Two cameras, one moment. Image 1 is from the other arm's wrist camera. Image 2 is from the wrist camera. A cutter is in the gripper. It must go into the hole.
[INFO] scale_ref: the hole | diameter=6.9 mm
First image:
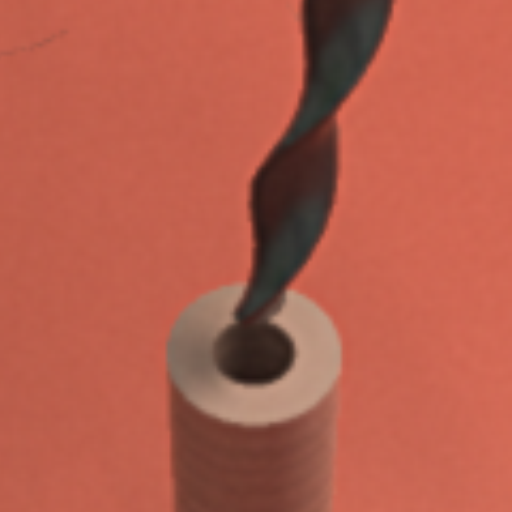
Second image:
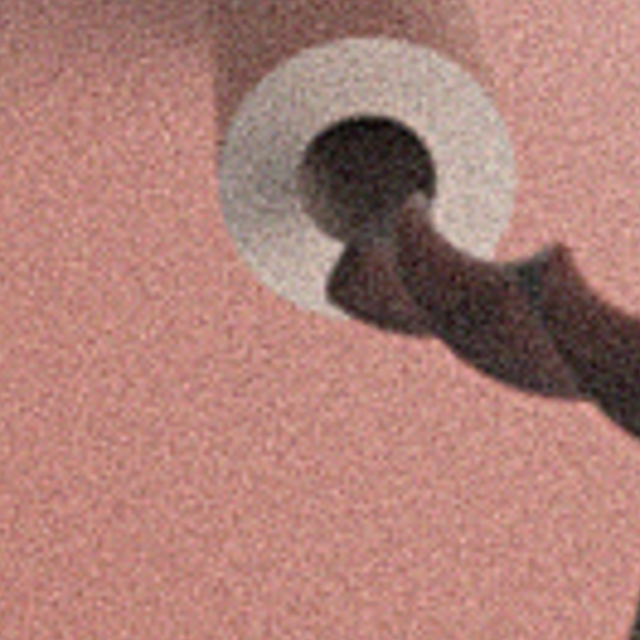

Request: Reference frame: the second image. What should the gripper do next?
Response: Swing the cutter's tail end 19 degrees left and 9 degrees away from the camera, pivoting on its leading end. Shift the cutter 1 mm toward the camera. Then push it straight in.
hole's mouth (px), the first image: (254, 352)
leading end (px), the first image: (259, 306)
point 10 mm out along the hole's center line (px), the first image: (254, 274)
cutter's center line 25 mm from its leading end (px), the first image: (338, 32)
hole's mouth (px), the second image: (366, 181)
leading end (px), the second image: (377, 253)
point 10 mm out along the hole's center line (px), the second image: (378, 252)
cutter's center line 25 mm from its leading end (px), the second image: (592, 336)
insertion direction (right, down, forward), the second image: [-0.01, -0.28, 0.96]
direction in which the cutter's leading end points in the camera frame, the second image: [-0.30, -0.07, 0.95]
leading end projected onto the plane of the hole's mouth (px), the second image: (369, 202)
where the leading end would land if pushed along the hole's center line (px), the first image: (259, 362)
